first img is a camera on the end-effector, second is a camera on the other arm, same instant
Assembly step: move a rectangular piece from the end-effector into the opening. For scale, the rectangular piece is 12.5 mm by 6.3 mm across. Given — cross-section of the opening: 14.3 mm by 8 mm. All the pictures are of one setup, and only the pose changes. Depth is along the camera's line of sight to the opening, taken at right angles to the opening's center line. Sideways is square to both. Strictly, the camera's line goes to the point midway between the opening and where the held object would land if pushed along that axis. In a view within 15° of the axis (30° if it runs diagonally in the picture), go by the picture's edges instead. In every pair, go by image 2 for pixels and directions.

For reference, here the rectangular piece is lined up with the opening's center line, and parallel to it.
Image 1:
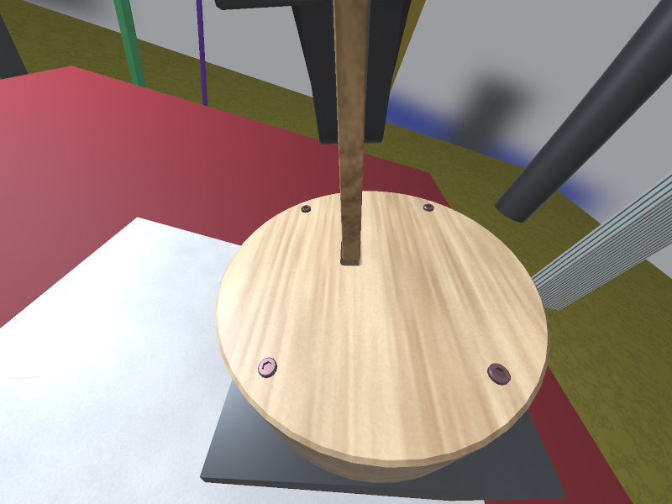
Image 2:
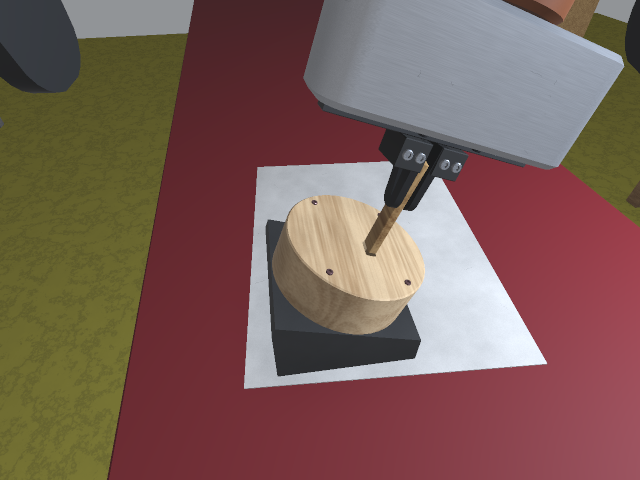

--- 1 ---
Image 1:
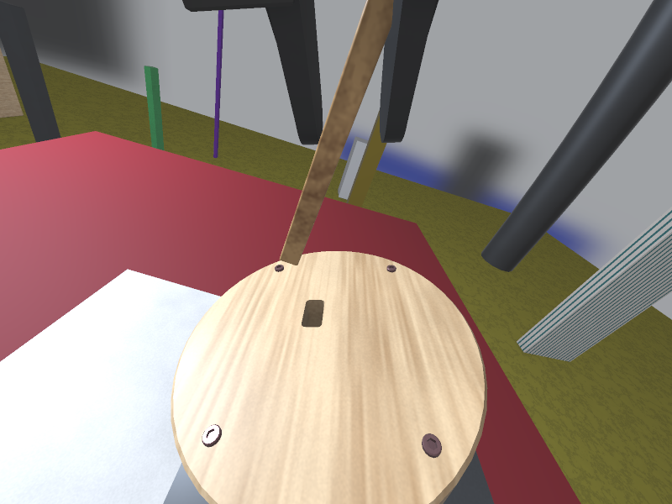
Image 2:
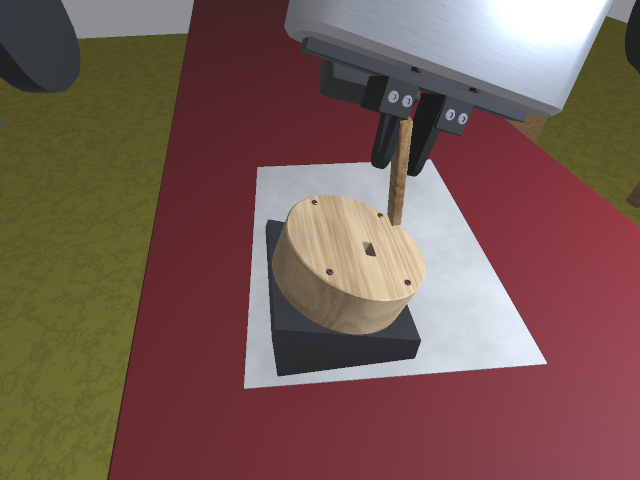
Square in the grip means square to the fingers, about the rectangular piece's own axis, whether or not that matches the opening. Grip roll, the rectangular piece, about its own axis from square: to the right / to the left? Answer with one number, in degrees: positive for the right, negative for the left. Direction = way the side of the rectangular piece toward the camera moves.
0

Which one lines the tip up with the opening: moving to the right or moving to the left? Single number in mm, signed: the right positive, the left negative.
-4

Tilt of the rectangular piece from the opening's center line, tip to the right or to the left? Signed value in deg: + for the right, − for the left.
19

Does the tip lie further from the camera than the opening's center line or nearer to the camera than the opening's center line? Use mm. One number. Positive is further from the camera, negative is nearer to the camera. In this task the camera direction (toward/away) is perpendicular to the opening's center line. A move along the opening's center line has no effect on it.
3

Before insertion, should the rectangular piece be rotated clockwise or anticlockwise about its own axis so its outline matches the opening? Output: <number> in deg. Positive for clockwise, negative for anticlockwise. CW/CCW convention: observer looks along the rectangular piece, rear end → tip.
0
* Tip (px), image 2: (394, 219)
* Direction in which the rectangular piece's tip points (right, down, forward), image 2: [0.07, 0.70, 0.71]

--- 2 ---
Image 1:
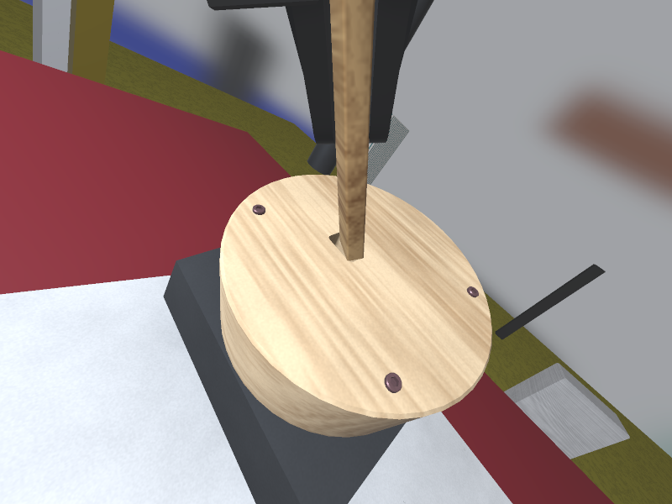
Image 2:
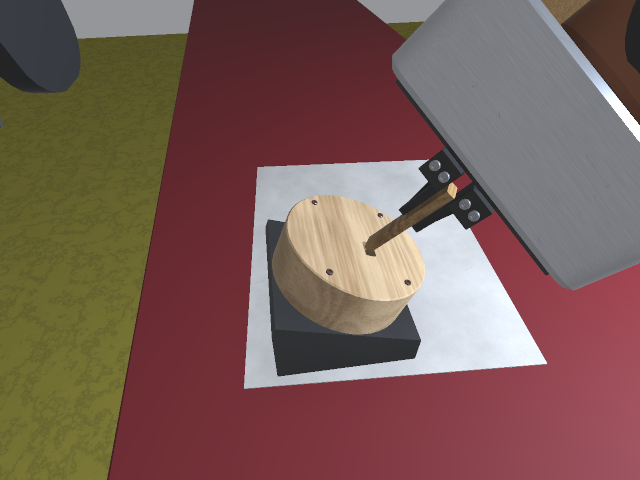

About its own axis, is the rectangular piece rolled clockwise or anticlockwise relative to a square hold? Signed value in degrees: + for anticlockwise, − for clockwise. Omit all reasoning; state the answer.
15

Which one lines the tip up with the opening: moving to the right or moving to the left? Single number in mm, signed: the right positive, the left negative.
1

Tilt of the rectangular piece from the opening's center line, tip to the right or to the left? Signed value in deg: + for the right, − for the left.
-20

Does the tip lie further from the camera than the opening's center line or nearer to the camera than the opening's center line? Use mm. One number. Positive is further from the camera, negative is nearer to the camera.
2

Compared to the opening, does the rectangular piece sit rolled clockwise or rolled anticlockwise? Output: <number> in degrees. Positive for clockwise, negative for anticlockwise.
29
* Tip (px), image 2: (370, 244)
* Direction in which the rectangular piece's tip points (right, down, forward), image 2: [-0.56, 0.44, 0.70]

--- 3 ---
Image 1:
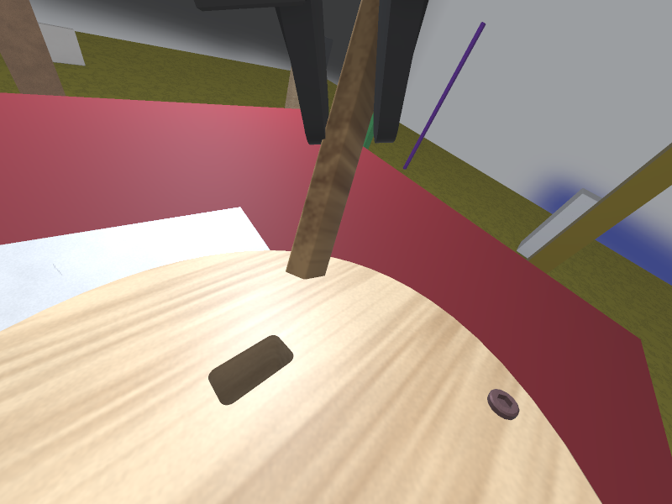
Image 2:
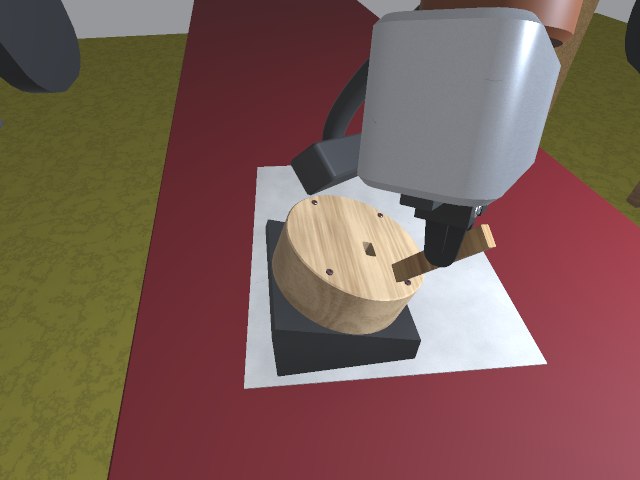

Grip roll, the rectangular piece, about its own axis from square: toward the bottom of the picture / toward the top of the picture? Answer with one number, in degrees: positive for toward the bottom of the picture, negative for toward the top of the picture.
-20

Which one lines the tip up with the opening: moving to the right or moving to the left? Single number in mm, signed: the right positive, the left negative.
-25

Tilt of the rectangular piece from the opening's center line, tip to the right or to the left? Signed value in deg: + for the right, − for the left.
-21

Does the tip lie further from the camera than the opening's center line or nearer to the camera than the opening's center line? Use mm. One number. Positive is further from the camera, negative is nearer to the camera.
-11

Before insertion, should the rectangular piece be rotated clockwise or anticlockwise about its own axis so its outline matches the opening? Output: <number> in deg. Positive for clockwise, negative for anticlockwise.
17
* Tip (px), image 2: (397, 272)
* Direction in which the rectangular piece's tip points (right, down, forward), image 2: [-0.48, 0.33, 0.81]

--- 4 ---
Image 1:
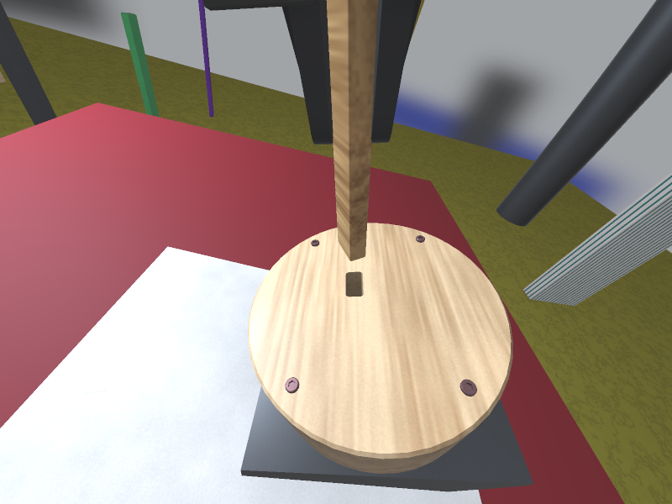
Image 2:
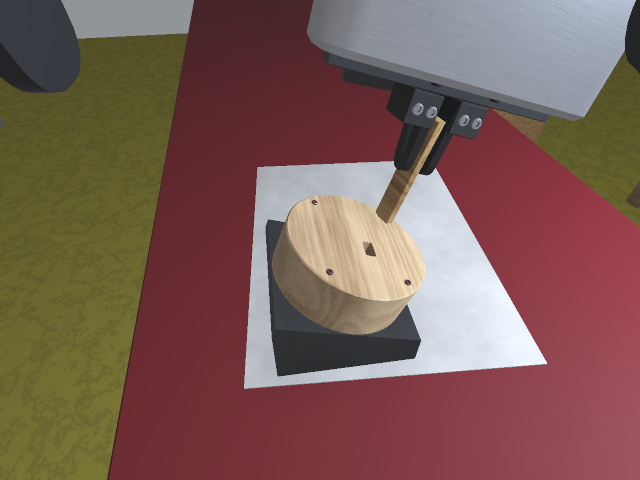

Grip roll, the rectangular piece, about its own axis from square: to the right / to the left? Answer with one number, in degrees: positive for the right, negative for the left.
24

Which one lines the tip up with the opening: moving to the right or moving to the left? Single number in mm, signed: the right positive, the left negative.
2

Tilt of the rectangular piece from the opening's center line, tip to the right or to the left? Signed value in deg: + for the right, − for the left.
2

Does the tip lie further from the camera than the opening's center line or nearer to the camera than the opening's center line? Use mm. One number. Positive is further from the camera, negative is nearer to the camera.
3

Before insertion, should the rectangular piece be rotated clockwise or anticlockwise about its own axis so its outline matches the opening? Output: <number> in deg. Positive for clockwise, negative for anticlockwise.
24
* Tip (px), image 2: (383, 217)
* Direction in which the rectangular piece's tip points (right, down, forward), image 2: [-0.28, 0.73, 0.63]

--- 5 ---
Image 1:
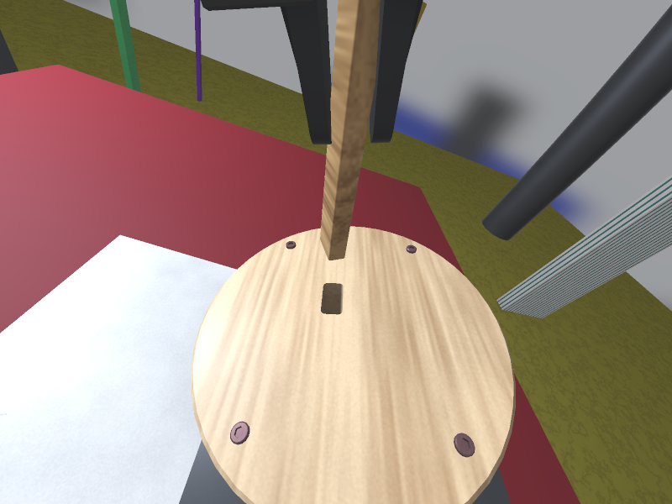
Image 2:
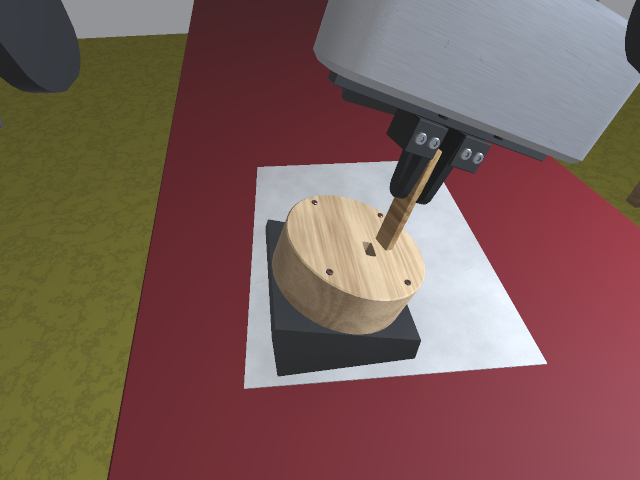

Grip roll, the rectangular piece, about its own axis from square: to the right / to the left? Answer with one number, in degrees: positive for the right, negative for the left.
20

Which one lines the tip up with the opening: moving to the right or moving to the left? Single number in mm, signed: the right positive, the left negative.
-7

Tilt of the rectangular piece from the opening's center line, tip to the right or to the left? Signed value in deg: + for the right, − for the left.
4

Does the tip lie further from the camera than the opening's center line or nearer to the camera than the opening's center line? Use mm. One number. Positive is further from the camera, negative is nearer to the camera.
-9

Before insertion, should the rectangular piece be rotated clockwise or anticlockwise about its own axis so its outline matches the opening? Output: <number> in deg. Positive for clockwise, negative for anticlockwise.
20
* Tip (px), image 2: (383, 243)
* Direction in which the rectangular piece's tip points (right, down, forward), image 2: [-0.24, 0.73, 0.64]
